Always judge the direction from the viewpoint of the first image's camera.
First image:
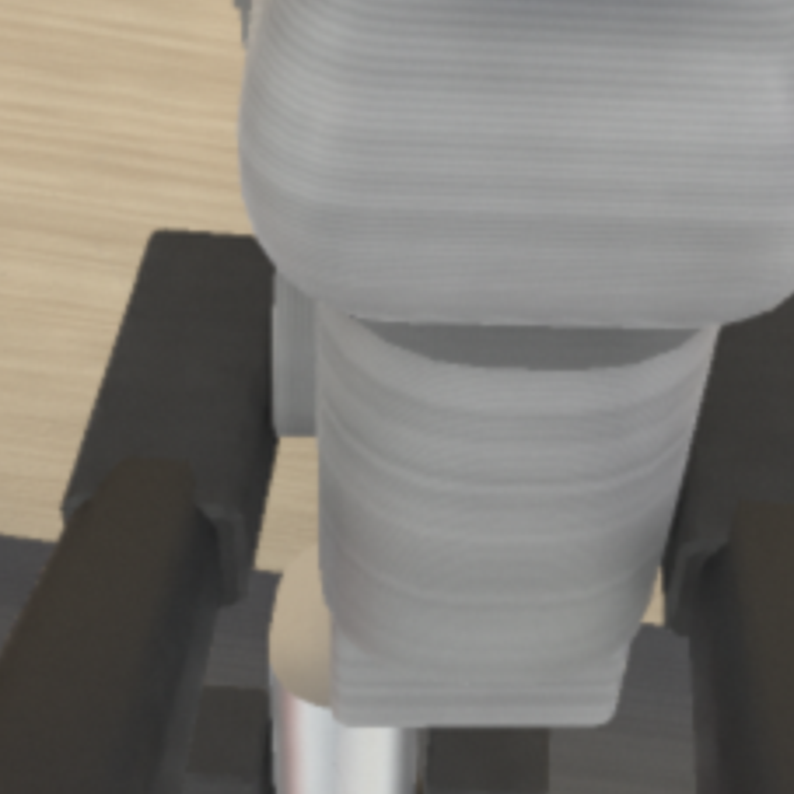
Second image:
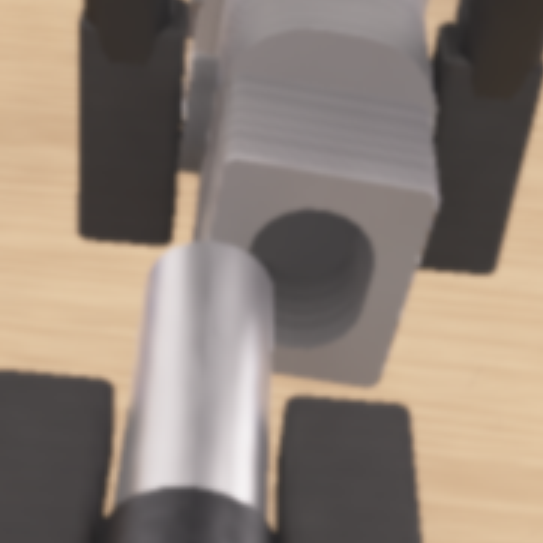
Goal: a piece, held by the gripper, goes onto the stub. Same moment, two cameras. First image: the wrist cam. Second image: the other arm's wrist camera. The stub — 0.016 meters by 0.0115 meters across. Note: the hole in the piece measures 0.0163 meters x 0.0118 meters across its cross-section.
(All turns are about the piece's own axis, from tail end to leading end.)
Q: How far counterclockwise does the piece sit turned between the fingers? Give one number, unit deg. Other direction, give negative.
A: 5
